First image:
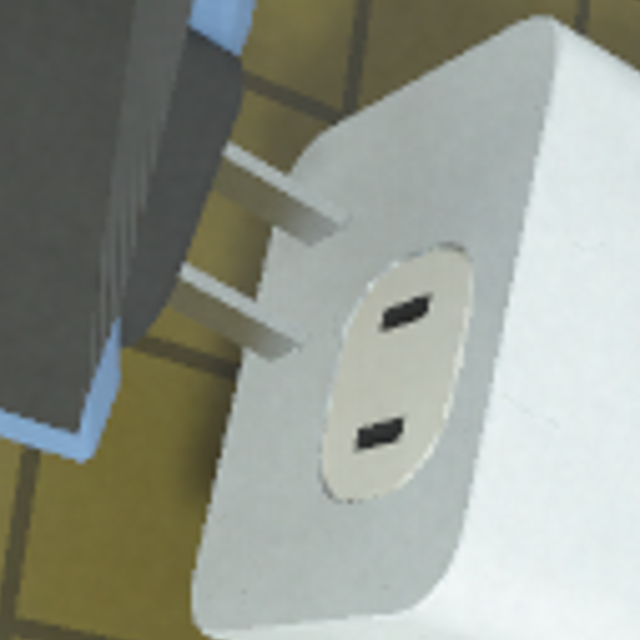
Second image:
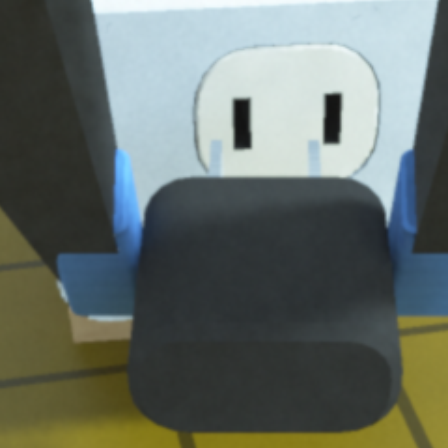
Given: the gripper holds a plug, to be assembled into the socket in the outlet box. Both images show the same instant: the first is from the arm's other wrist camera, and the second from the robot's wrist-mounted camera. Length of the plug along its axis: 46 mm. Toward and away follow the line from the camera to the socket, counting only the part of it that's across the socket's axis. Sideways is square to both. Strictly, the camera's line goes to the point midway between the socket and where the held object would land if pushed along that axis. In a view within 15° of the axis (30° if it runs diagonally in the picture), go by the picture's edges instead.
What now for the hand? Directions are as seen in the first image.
Swing the plug's tail end 4.1 deg down in the image and 6.7 deg closer to the camera, pivoting on its leading end. Shift the plug 4.0 mm down in the image and 1.9 mm closer to the camera. Then push it straight in.

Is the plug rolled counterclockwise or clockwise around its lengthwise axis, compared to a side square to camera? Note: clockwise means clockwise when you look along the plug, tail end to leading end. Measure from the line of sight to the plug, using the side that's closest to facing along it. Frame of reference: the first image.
Counterclockwise
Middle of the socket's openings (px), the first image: (392, 373)
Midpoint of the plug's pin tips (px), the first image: (312, 290)
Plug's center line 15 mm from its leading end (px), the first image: (180, 214)
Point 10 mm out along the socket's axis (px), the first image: (310, 336)
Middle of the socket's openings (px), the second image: (287, 121)
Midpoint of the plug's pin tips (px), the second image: (265, 160)
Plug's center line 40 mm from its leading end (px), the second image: (265, 355)
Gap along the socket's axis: 10.8 mm
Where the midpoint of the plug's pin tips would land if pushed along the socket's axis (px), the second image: (256, 123)
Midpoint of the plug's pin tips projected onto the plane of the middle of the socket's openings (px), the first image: (400, 331)

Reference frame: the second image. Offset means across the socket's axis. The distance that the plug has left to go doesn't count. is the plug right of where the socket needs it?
no
